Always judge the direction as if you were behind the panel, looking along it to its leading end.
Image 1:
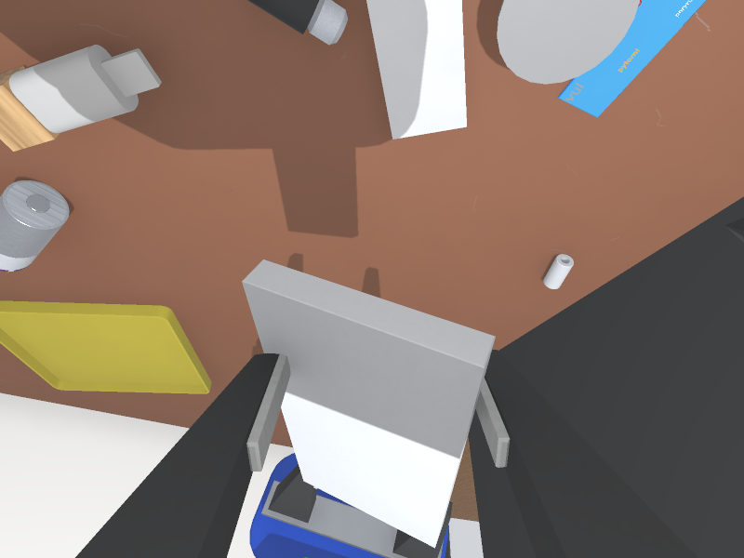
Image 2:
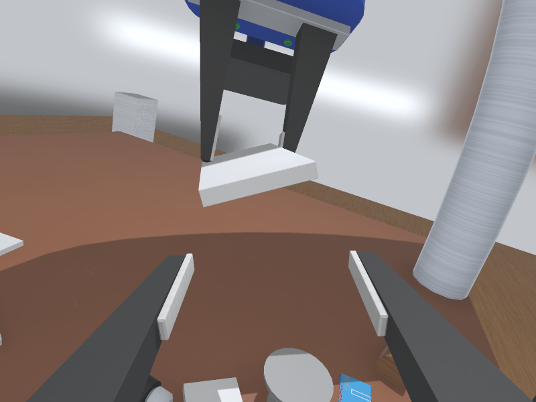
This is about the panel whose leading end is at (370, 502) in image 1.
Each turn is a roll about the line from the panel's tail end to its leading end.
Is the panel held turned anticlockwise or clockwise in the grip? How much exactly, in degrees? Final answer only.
clockwise, 26°
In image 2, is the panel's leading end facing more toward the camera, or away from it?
toward
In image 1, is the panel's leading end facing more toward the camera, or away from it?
away
